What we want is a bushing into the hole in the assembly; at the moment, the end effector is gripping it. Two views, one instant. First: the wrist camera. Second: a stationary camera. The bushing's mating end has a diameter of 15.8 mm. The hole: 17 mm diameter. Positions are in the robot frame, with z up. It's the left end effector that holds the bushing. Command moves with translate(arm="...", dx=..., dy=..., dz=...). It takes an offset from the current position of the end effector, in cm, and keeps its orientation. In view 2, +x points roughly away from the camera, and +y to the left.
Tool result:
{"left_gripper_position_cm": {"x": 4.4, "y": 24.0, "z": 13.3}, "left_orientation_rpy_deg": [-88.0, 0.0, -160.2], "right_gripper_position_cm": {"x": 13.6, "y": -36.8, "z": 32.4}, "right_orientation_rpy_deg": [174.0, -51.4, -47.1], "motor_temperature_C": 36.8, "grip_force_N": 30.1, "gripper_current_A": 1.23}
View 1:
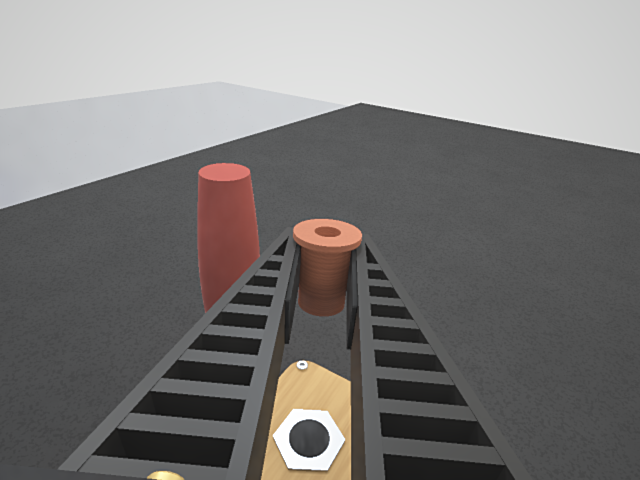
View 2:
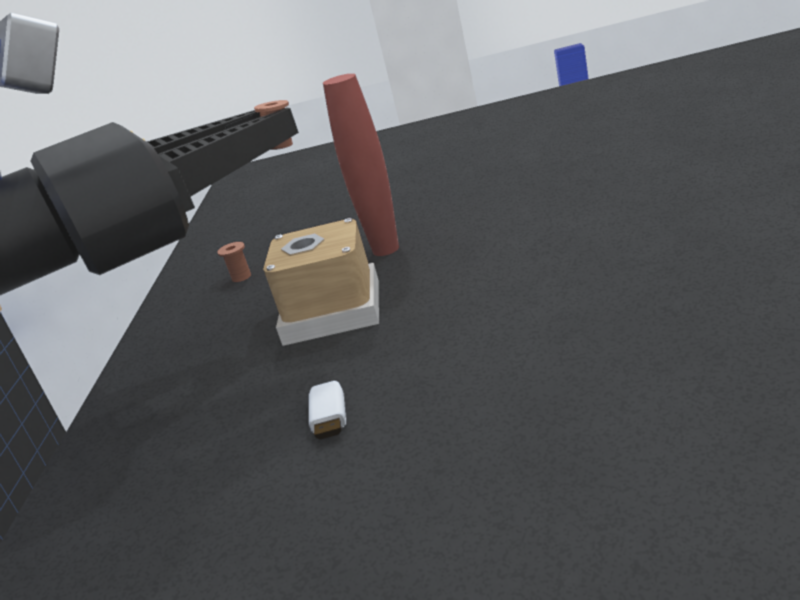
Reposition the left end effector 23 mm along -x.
translate(arm="left", dx=-2.3, dy=0.0, dz=0.0)
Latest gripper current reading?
1.23 A
